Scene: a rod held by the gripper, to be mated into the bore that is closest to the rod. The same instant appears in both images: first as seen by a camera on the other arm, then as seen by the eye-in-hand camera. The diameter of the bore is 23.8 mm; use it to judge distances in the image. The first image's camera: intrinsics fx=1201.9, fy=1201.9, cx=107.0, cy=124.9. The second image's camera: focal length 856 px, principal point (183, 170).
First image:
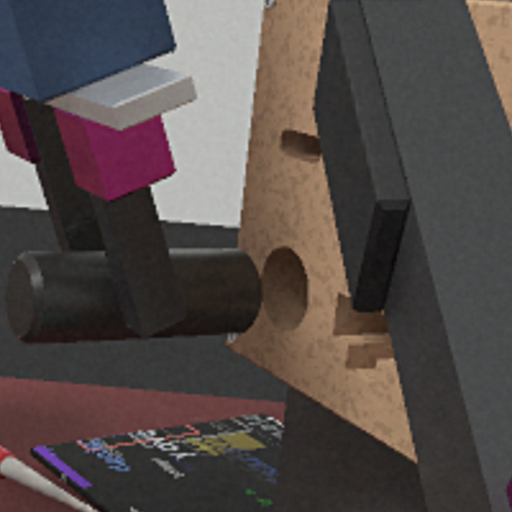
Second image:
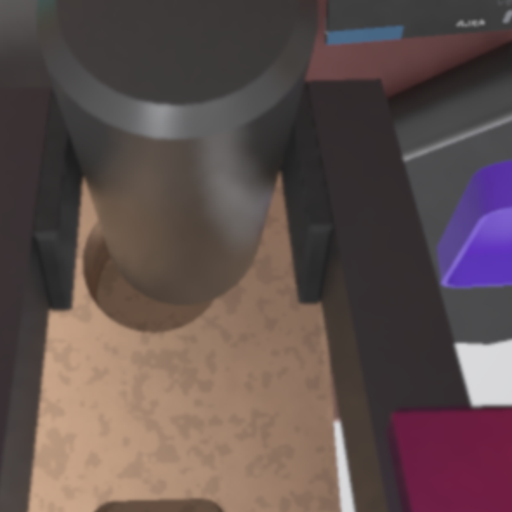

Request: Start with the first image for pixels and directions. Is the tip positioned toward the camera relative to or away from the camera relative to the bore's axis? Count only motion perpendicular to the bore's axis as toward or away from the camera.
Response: Away
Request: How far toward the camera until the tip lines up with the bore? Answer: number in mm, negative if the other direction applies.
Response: +5
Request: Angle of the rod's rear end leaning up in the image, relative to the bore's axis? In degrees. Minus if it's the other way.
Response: 0.0
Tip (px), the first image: (243, 290)
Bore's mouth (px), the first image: (284, 289)
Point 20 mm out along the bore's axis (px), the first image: (222, 291)
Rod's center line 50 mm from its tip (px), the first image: (80, 296)
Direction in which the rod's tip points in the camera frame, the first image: [0.90, 0.03, 0.43]
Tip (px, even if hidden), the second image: (183, 232)
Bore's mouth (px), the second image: (154, 260)
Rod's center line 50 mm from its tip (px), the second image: (179, 89)
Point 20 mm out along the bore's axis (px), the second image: (148, 224)
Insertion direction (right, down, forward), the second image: [0.01, 0.35, 0.94]
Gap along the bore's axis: 10 mm
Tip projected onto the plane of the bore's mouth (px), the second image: (183, 250)
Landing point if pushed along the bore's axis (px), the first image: (273, 289)
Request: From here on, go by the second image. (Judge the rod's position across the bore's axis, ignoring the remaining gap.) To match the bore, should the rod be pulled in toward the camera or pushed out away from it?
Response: Pulled in
